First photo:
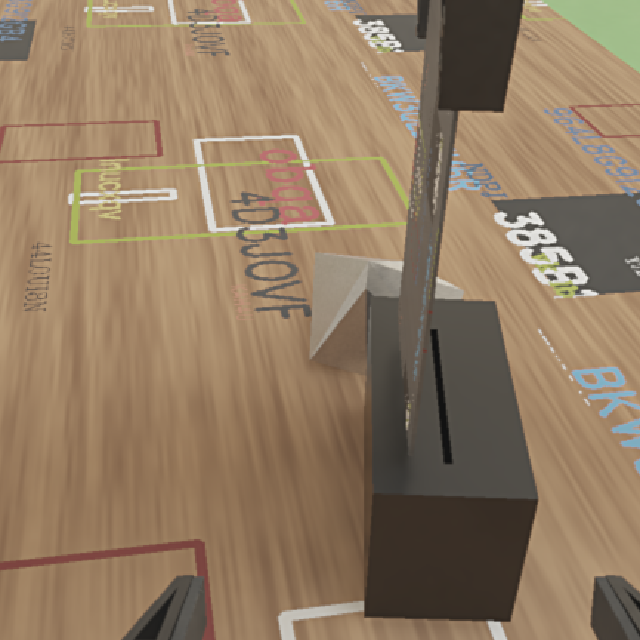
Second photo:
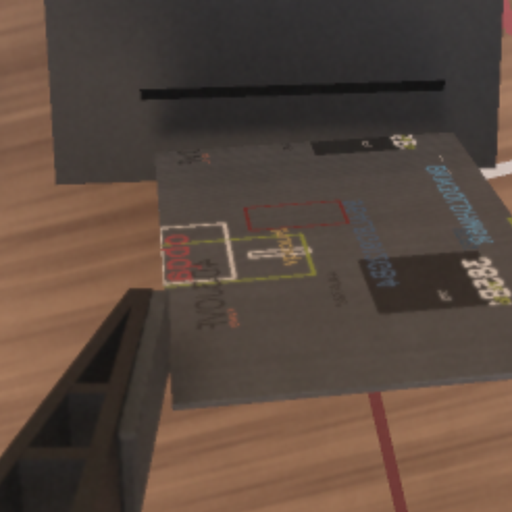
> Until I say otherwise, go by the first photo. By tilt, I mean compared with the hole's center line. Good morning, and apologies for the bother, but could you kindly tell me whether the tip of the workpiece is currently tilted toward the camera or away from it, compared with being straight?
Away
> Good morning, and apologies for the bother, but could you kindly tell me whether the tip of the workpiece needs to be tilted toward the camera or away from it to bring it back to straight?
Toward
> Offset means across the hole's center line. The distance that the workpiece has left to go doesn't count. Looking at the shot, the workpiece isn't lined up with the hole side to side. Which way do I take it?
Right
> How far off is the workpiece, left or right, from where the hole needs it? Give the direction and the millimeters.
8.9 mm left
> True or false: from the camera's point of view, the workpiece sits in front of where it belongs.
True
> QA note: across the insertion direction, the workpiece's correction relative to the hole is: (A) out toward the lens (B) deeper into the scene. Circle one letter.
B
